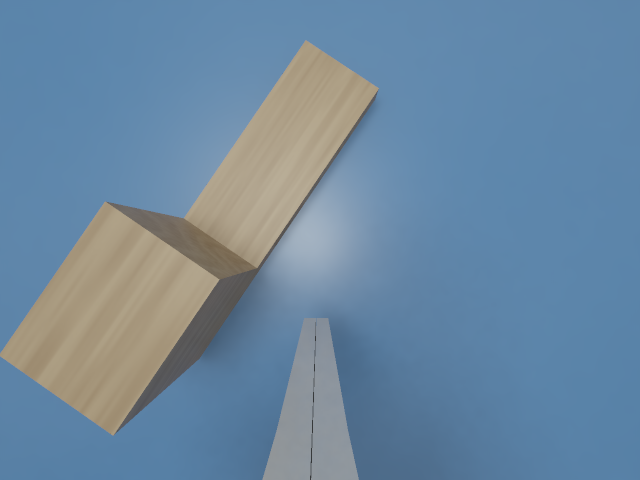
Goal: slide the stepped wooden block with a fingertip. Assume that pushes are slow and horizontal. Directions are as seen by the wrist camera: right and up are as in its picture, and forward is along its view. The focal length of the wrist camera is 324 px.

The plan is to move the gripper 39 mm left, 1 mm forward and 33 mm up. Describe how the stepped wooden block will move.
It slides, and turns counterclockwise by about 25° (seen from above).
